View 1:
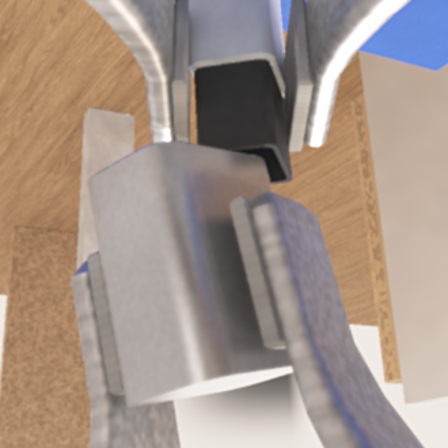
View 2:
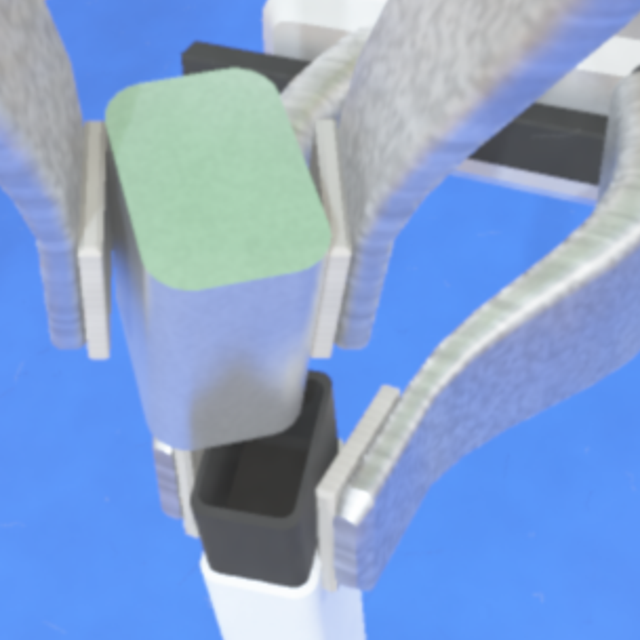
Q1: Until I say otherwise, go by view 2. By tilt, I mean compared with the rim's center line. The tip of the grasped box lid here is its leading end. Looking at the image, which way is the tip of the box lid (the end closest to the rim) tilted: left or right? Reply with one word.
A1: left
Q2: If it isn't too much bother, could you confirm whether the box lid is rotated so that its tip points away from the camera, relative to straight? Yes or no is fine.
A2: Yes
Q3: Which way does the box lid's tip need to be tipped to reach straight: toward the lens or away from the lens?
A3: Toward the lens, by 6°.
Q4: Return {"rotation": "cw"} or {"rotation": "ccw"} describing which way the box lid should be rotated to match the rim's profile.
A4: {"rotation": "cw"}
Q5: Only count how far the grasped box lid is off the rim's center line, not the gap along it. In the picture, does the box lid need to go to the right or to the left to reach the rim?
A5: It needs to go to the right.
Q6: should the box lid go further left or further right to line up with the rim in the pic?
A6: further right
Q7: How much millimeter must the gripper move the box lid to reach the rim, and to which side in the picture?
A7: 4 mm to the right
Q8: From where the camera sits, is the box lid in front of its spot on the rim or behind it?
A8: behind
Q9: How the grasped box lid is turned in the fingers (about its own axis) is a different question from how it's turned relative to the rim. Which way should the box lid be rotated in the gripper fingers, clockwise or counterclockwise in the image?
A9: Clockwise
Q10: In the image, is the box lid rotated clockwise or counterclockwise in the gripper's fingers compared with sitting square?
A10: counterclockwise
